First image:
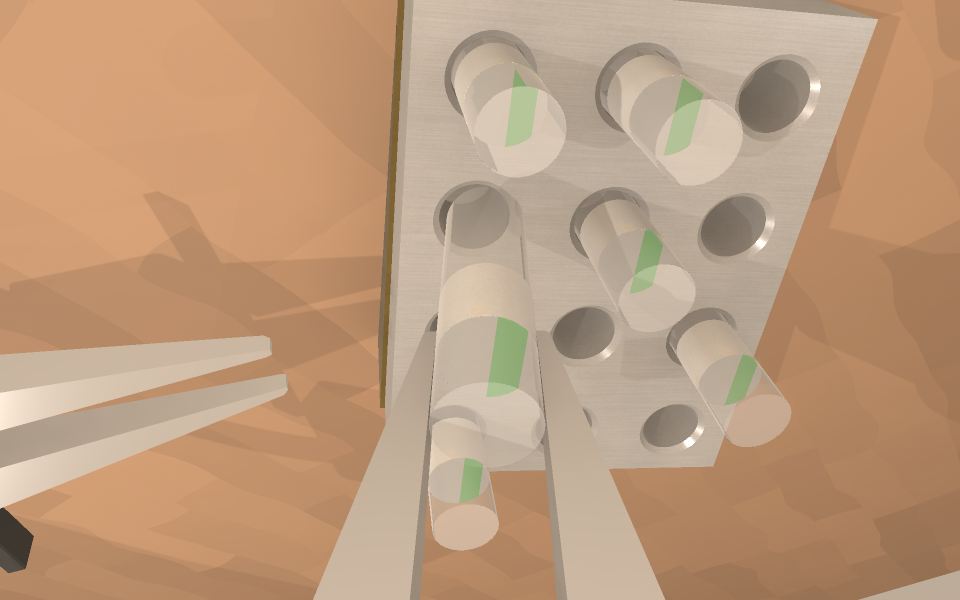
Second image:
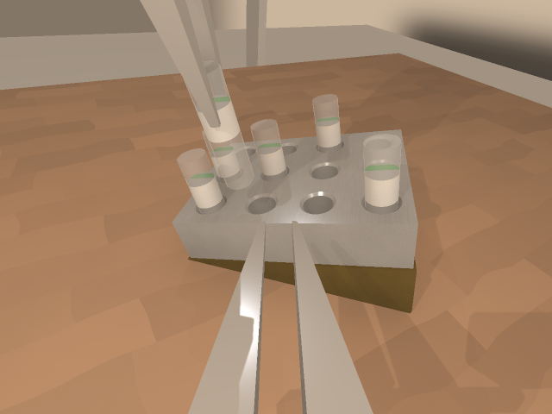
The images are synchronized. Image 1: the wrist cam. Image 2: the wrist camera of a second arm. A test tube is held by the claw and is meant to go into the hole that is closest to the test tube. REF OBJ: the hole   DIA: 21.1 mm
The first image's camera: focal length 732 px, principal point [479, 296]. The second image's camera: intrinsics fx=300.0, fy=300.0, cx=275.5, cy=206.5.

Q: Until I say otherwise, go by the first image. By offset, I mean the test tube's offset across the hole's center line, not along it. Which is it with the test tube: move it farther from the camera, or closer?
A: Move it farther from the camera, 9.7 mm.
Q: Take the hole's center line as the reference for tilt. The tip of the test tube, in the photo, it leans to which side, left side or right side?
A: right
